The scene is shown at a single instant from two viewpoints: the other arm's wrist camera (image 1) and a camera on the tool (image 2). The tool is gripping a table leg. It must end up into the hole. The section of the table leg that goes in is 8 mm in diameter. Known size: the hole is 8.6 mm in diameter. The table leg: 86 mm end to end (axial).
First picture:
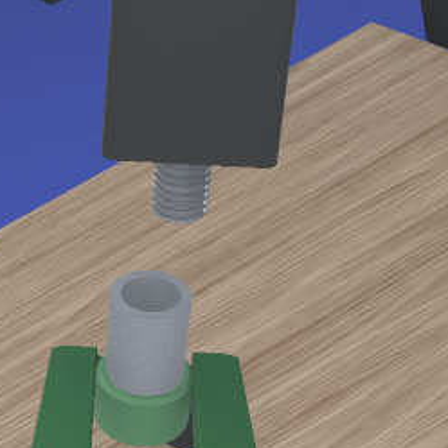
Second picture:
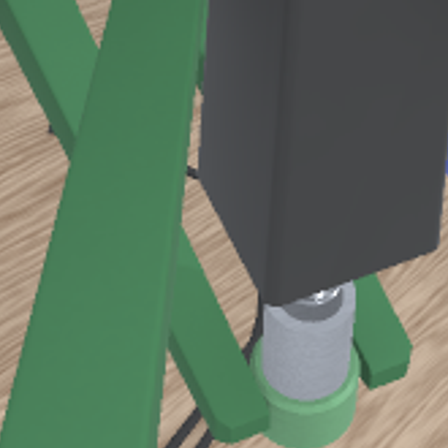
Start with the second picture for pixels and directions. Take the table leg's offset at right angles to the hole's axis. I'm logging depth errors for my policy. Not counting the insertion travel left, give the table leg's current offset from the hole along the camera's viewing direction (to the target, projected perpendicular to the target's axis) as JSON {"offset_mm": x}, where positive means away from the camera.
{"offset_mm": -6}
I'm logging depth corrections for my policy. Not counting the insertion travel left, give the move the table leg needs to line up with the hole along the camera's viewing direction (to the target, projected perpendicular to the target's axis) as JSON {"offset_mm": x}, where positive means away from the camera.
{"offset_mm": 6}
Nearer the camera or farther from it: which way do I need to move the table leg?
Farther from it.
